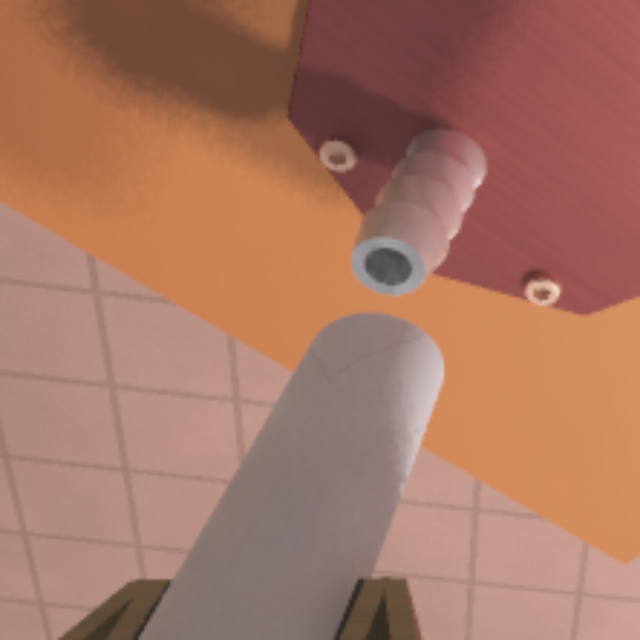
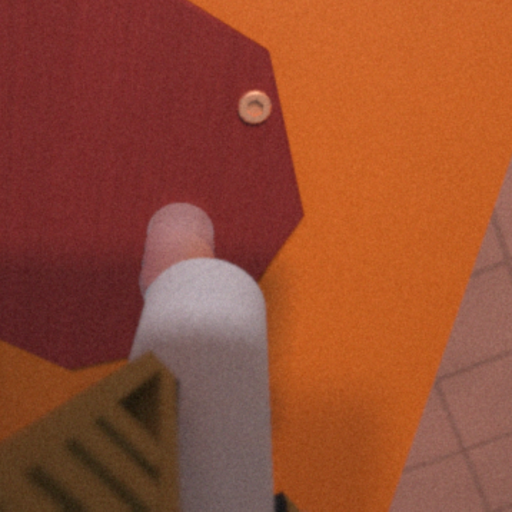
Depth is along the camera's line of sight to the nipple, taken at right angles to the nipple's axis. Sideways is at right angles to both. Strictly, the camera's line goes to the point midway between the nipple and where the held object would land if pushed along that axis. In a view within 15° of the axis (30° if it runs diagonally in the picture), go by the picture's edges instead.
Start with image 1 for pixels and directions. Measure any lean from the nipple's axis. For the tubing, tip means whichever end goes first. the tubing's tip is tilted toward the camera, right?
no
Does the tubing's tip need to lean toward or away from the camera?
It needs to lean toward the camera.
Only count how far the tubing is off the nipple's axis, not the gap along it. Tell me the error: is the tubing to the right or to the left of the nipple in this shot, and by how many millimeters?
To the right, 5.0 millimeters
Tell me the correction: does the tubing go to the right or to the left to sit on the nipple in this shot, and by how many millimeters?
To the left, 5.0 millimeters
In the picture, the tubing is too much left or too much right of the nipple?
Too much right
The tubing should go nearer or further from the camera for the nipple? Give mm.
Nearer, 5.3 mm.
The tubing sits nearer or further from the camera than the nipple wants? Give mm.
Further, 5.3 mm.
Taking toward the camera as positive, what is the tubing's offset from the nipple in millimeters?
-5.3 mm
